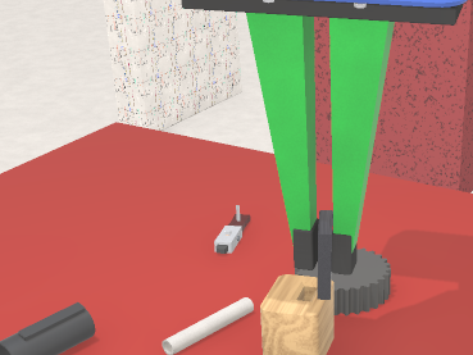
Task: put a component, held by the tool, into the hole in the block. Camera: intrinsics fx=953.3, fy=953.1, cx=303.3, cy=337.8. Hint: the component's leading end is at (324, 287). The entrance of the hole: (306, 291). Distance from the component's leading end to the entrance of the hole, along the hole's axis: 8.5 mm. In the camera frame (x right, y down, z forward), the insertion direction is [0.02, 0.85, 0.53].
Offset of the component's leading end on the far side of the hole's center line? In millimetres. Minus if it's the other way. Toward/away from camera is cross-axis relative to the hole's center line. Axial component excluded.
-12.5
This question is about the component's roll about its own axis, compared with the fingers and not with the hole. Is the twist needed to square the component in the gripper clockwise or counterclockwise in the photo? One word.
clockwise
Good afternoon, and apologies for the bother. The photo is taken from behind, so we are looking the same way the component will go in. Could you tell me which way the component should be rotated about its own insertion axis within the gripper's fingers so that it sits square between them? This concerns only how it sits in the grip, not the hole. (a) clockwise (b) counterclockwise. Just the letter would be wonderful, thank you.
a
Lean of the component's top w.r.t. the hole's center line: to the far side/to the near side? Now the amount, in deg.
20 degrees to the near side
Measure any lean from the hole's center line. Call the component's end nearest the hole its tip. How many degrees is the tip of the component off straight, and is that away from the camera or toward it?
20°, away from the camera
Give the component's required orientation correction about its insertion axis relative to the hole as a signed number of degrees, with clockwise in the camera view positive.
12°
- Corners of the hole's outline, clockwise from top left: (304, 283), (317, 284), (309, 299), (295, 298)
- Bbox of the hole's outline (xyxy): [295, 283, 317, 299]
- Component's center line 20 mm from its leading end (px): (325, 257)
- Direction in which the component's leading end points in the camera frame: [0.01, 0.62, 0.79]
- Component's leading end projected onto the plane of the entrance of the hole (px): (324, 303)
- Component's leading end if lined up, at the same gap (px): (306, 275)
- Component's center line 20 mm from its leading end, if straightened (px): (324, 248)
